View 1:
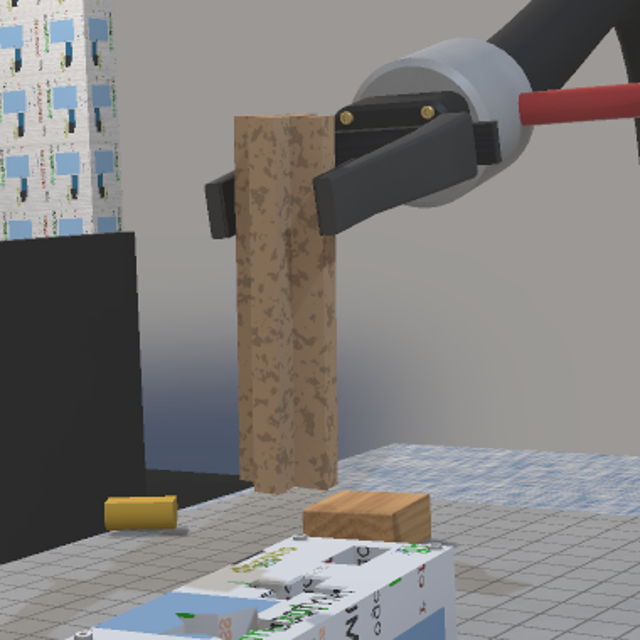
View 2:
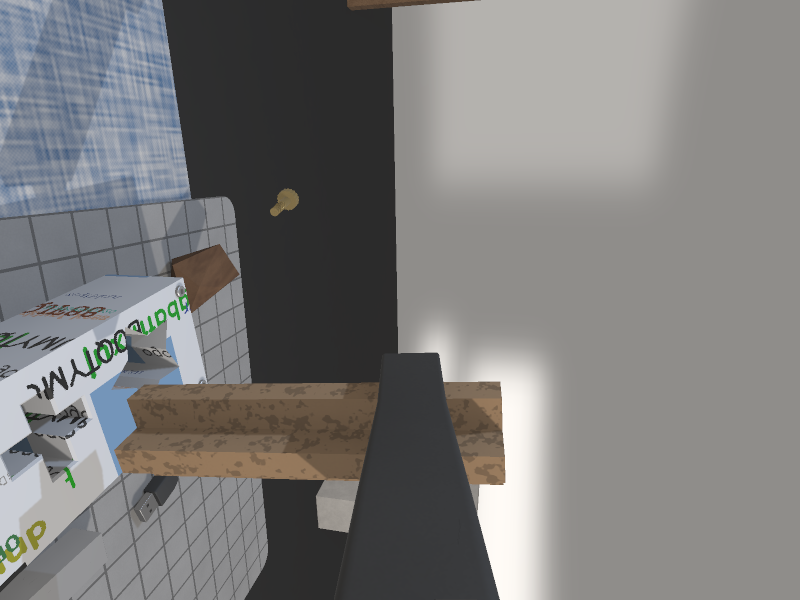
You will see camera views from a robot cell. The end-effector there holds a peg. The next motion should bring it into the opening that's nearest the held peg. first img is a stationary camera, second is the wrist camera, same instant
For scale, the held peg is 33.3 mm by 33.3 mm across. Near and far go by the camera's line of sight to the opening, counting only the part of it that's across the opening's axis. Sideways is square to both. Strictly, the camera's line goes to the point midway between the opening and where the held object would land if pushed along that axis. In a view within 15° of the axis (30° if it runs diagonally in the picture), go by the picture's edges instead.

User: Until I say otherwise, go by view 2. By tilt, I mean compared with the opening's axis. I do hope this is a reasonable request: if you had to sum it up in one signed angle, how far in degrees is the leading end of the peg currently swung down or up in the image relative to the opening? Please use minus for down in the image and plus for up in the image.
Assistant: -5°
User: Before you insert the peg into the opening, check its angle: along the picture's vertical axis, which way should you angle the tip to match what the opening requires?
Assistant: Up
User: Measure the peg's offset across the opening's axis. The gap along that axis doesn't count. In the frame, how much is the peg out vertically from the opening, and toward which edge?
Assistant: 5.8 mm, toward the top edge
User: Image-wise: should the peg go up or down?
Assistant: Down
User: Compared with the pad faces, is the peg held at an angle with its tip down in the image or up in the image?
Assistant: Down
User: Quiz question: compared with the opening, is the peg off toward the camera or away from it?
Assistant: Away from it
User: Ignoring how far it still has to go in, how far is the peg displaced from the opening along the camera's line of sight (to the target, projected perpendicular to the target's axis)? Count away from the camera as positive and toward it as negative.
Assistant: +2.8 mm
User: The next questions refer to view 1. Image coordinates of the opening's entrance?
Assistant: [295, 587]
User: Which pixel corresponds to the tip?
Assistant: [288, 481]
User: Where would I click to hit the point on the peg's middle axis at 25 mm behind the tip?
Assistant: [287, 411]
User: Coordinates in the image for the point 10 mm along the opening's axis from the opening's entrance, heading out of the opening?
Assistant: [293, 558]
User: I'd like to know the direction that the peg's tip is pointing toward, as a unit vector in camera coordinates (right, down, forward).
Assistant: [0.02, 0.99, 0.11]
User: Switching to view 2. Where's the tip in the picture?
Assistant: [149, 430]
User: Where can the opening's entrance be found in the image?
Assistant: [51, 434]
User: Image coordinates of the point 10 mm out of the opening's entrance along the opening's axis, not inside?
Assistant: [73, 437]
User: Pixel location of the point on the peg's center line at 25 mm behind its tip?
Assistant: [211, 431]
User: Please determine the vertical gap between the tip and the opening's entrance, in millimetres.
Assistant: 38.3
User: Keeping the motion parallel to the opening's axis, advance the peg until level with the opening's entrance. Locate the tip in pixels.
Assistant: [62, 420]
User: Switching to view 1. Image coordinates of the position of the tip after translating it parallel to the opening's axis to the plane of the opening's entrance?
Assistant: [293, 591]
